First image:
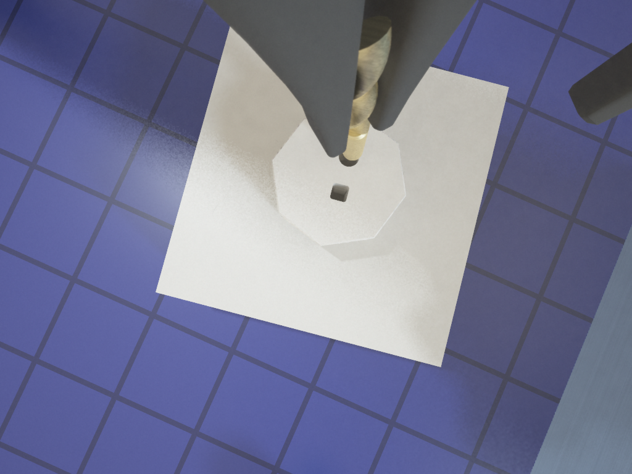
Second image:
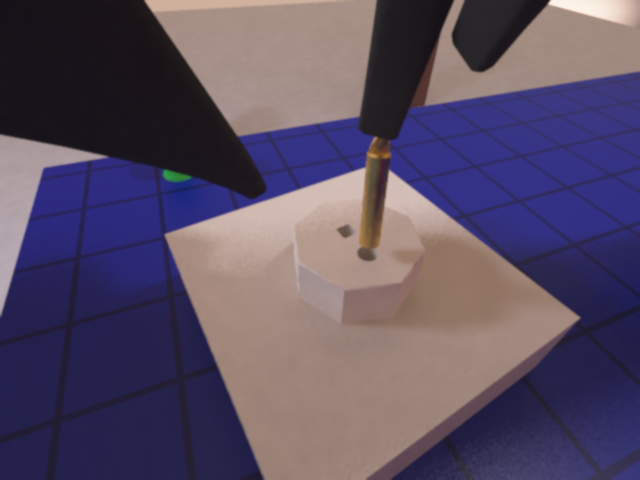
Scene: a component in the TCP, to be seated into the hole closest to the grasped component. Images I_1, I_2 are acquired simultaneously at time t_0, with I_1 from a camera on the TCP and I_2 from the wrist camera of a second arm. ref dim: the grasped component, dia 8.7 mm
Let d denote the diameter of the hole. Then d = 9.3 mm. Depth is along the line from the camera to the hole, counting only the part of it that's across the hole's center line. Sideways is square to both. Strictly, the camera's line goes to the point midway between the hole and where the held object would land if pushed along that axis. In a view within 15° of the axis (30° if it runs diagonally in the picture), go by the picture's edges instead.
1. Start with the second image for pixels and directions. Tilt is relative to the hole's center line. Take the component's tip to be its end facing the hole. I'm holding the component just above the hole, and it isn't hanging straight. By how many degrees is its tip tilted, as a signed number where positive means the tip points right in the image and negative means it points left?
2°

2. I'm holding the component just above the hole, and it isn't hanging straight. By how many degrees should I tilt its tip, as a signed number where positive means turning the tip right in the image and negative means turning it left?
-2°

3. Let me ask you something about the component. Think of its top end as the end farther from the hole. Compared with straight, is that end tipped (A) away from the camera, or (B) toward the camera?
A

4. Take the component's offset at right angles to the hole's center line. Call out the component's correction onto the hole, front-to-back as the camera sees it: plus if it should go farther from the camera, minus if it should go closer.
+1.0 mm

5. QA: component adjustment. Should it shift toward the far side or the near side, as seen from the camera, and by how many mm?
Far side, 1.0 mm
